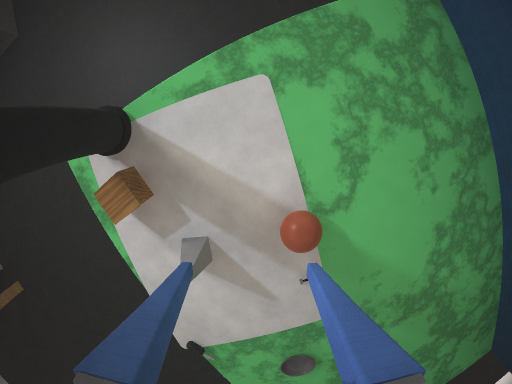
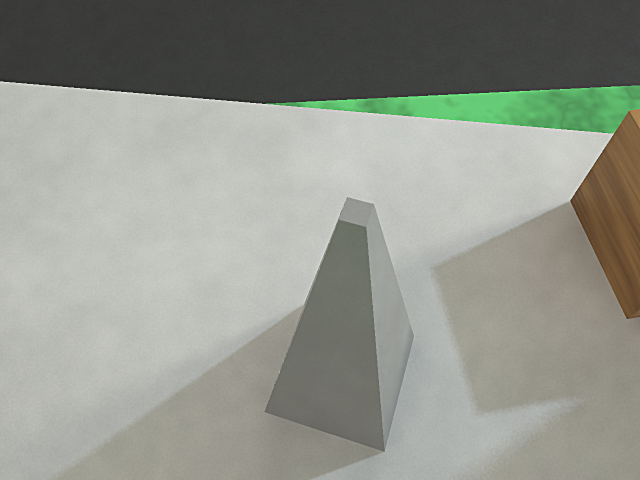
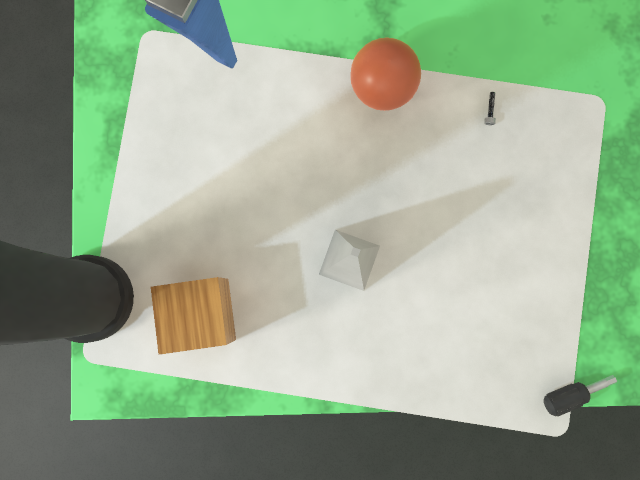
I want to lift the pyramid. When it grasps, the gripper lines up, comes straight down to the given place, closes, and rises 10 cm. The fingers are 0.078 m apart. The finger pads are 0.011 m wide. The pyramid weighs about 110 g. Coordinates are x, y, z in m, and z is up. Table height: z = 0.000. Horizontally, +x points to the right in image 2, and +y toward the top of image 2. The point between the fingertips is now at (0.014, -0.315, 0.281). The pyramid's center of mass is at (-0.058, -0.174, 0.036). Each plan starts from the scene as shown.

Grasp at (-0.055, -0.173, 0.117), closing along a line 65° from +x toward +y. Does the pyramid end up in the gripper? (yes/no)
yes

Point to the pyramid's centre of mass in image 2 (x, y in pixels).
(344, 343)

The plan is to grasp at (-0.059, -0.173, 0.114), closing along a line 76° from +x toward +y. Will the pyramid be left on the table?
No.

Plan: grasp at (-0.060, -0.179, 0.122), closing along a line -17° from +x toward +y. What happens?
It's held firmly, and lifts cleanly.

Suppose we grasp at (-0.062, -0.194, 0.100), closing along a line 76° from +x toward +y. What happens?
It's held firmly, and lifts cleanly.

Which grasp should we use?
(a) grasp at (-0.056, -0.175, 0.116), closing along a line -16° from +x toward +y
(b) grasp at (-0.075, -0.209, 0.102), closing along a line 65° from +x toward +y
(a)

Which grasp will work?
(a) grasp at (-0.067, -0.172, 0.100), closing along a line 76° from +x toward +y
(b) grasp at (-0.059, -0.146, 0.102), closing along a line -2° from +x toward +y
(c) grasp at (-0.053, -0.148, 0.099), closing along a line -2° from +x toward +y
(a)
